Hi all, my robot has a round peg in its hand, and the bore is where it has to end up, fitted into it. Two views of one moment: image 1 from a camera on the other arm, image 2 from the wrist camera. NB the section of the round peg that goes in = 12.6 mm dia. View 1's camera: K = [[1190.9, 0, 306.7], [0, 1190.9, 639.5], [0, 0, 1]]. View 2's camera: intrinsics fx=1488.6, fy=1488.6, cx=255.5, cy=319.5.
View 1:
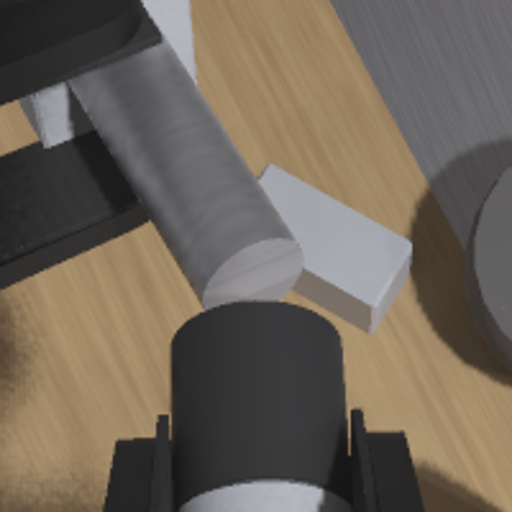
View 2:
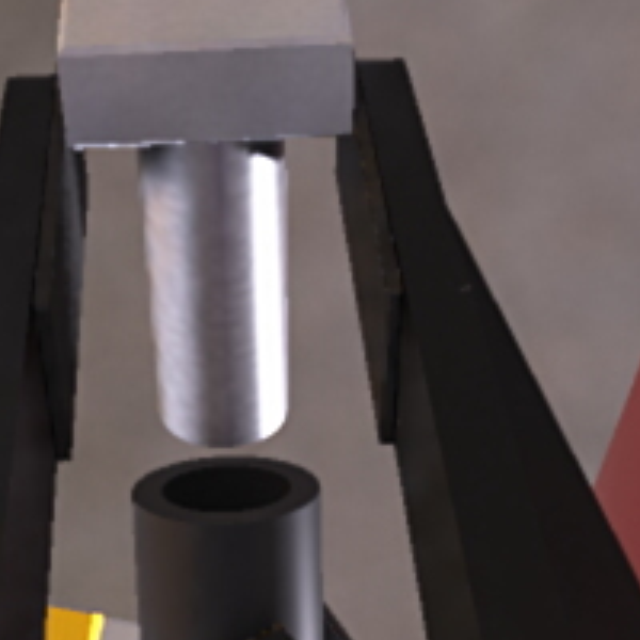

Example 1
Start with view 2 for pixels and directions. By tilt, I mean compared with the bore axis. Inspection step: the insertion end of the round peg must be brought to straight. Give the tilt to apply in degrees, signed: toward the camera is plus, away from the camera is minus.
25°
